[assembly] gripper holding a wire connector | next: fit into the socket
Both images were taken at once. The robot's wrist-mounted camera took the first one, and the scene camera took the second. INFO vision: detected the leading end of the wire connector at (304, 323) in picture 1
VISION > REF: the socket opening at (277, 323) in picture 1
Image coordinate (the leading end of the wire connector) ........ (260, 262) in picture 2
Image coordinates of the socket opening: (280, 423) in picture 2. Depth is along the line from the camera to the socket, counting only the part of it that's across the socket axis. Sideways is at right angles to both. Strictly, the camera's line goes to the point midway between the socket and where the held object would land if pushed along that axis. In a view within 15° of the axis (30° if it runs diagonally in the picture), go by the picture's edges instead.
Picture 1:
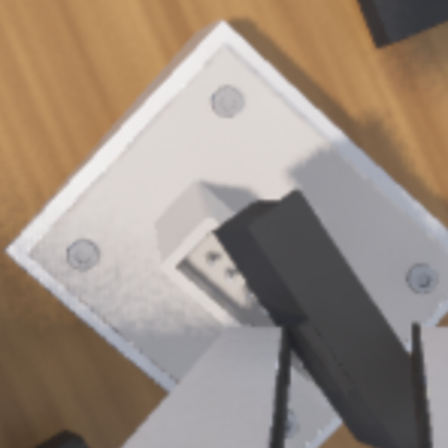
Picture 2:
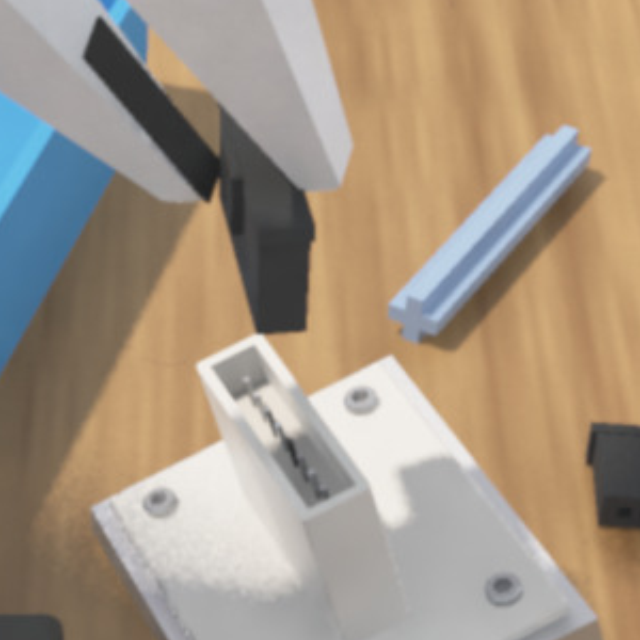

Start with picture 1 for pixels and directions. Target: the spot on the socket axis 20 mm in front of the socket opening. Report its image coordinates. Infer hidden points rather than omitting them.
(304, 380)
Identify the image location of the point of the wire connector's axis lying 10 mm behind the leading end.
(340, 331)
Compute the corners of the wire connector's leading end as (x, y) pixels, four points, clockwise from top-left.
(210, 231), (253, 200), (394, 408), (354, 440)
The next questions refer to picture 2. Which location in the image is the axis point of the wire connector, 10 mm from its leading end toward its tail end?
(263, 188)
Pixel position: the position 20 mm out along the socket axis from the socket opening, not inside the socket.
(239, 301)
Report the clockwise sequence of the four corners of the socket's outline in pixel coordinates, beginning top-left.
(209, 366), (254, 343), (356, 484), (308, 509)
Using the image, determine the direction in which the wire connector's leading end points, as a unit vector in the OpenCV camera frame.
[0.02, 0.80, 0.60]
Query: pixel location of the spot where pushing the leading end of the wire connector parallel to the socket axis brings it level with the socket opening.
(300, 384)
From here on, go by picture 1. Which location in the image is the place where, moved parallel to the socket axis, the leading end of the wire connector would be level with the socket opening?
(278, 273)
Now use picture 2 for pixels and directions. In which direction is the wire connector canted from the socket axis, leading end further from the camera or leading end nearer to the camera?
nearer
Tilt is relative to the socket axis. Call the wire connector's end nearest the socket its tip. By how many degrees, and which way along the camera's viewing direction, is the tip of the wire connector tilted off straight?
4° toward the camera
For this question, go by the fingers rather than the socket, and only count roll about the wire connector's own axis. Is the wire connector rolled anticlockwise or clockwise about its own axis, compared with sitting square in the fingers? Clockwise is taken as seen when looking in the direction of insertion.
anticlockwise
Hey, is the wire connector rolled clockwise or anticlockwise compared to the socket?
clockwise
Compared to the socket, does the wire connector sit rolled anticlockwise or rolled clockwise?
clockwise
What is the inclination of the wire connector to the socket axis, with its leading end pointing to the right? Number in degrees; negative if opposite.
-16
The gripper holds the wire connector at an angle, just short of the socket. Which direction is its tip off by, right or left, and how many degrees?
Left, 16 degrees
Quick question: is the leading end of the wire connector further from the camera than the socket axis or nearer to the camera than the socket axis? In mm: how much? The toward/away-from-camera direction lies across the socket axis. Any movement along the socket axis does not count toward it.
5.1 mm further
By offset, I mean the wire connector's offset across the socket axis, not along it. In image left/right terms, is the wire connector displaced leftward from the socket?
No
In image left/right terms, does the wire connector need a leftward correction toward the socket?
Yes
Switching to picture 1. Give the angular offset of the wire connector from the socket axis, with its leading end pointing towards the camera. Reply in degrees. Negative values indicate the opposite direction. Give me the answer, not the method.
-7
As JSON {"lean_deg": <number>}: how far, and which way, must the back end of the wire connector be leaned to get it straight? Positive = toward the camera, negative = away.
{"lean_deg": -7}
